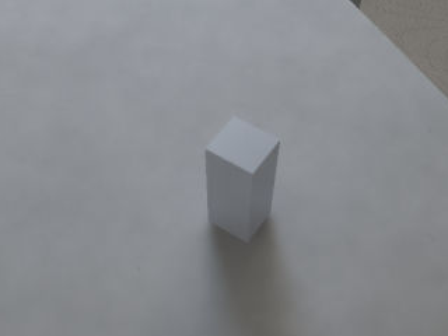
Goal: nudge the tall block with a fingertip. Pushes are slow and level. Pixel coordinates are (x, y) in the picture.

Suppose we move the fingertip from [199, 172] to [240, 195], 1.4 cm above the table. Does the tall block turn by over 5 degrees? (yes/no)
yes
